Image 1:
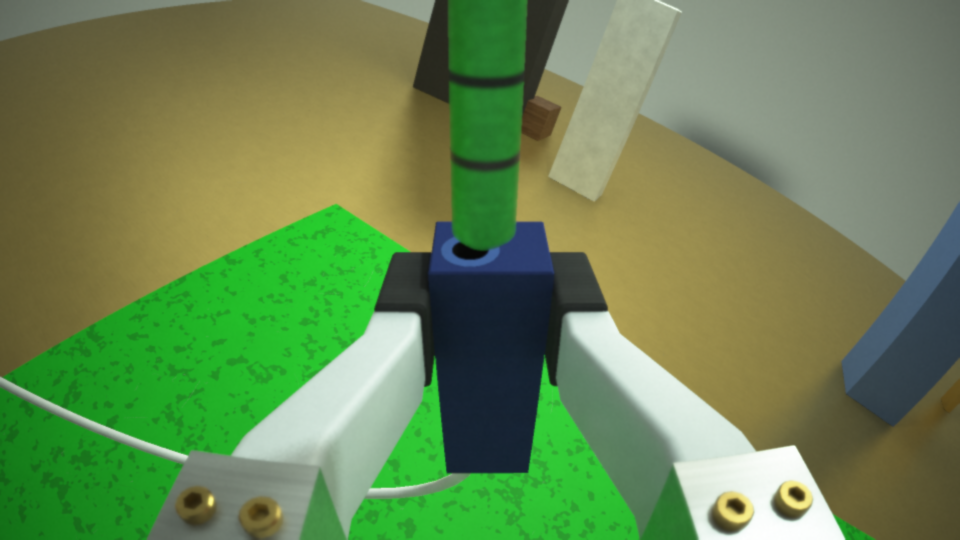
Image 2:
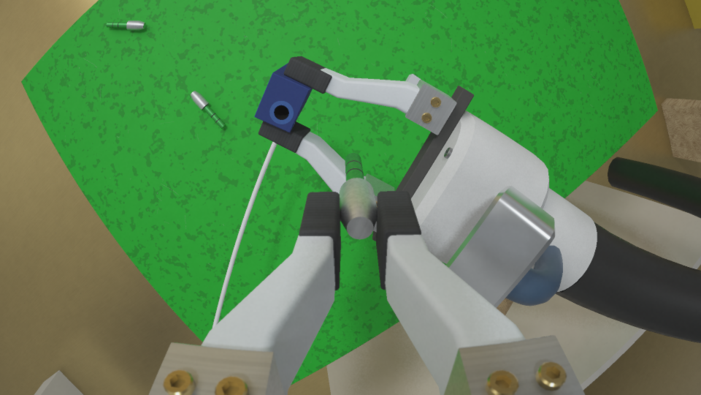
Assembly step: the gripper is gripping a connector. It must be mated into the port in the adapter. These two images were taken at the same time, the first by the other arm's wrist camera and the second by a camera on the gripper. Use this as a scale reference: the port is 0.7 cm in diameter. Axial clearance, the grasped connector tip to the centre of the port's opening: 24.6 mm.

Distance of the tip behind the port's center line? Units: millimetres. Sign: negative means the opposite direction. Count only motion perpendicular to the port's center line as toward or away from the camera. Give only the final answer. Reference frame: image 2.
+2.8
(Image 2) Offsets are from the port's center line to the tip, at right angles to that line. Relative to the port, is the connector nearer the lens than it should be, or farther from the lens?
Farther
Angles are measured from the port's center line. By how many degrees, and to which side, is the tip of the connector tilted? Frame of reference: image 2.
1.6° to the left
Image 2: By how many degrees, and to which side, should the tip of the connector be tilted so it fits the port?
1.6° to the right
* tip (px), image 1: [483, 237]
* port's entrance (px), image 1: [470, 249]
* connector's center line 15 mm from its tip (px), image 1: [486, 94]
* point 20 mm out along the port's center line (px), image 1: [469, 150]
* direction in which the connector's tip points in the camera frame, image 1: [-0.01, 0.79, 0.61]
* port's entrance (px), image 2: [281, 112]
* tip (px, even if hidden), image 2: [352, 159]
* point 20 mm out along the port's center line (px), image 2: [272, 124]
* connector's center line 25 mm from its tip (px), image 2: [355, 186]
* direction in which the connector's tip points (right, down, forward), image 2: [-0.03, -0.46, 0.89]
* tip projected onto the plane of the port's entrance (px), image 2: [352, 140]
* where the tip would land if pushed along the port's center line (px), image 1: [482, 393]
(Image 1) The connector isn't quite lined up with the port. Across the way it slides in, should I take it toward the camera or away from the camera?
away
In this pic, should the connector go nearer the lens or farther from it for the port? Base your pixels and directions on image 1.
Farther
